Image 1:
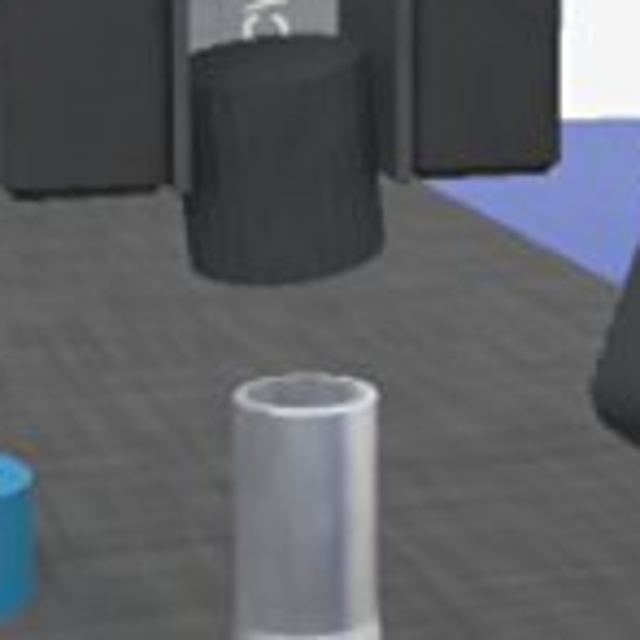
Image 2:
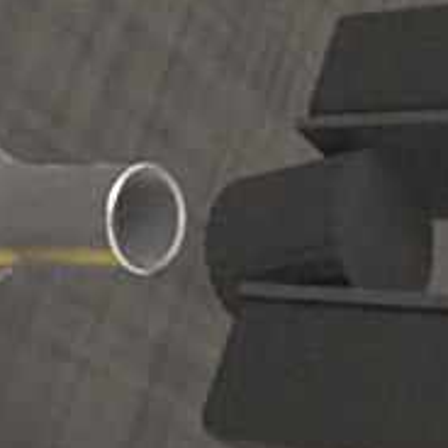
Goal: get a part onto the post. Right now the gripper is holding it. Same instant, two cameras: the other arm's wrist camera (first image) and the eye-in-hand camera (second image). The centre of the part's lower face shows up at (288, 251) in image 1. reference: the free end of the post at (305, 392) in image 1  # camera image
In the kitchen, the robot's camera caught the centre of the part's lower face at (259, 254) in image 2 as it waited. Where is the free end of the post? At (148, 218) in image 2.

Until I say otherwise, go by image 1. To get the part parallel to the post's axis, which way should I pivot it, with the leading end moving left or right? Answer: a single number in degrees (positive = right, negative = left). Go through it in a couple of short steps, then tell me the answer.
Leading end at (288, 251)
10 mm back along its center line: (274, 128)
If it were straight, that would be at (287, 123)
The difference has a component of 12.9 px left
At about 12.87 px/mm, that's 12.9 / 12.87 = 1.0 mm
Its rear end leans asin(1.0 / 10) = 6° that way, so its leading end points right
Final answer: -6

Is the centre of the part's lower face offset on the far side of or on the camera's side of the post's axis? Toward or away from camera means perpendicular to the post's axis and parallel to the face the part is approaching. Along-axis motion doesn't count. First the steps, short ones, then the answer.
Image 1: leading end at (288, 251), post at (305, 392)
Image 2: leading end at (259, 254), post at (148, 218)
Let g be the gap along the axis, d the offset away from image 1's camera, and s the offset to the right in image 1
s ≈ -1.3 mm
In image 1 it looks 10.9 mm out along the axis: 0.97 g + 0.26 d = 10.9
In image 2 it looks 3.3 mm across the axis (down is positive): 0.65 d + 0.76 s = 3.3
Solving: g = 9.5 mm, d = 6.6 mm
Final answer: Far side

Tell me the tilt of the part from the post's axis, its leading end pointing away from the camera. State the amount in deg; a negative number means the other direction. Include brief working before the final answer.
If it were straight, the part would be seen about 79° from end-on
It's seen about 71° from end-on
Its rear end leans 79 - 71 = 8° towards the camera, so its leading end points away from the camera
Final answer: 8
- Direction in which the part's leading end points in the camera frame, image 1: [0.09, 0.97, 0.23]
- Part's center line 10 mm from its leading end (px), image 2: (338, 240)
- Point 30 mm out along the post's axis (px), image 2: (404, 223)
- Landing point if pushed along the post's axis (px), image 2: (187, 251)
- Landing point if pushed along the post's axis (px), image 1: (288, 371)
